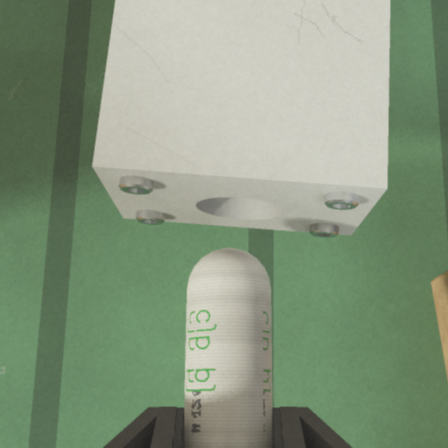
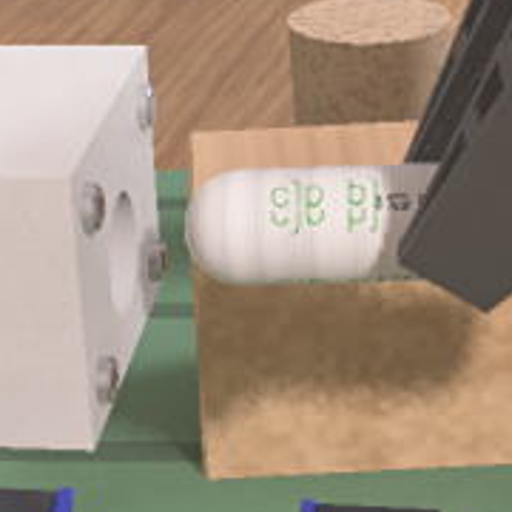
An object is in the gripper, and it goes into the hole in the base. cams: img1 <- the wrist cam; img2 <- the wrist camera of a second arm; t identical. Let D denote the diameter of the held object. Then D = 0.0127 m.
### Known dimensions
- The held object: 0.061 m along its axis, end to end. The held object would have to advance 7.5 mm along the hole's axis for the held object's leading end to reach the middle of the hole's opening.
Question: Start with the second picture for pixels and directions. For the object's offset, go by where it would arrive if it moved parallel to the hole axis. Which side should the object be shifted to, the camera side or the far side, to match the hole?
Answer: The far side, 2 mm.
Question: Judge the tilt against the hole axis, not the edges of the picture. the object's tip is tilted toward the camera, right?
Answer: yes
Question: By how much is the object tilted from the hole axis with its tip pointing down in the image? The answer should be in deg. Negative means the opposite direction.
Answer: 3
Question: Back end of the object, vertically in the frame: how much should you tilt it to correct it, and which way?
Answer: 3°, down
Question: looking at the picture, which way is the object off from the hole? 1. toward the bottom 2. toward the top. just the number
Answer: 2
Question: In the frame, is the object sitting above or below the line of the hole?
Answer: Above
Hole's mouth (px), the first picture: (239, 209)
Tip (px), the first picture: (229, 249)
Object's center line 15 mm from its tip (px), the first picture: (228, 349)
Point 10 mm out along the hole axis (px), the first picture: (234, 270)
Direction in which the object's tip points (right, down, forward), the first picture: [0.00, -0.95, 0.30]
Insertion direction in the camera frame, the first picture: [0.07, -0.95, 0.29]
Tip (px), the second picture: (185, 229)
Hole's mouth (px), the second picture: (123, 254)
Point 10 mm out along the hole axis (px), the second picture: (211, 256)
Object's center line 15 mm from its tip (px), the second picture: (322, 225)
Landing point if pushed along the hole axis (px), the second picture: (119, 228)
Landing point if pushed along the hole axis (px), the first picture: (233, 202)
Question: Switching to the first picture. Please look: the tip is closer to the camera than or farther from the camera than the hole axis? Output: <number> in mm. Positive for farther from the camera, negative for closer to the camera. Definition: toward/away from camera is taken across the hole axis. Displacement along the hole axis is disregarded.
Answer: -4
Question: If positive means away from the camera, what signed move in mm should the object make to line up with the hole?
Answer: +4 mm
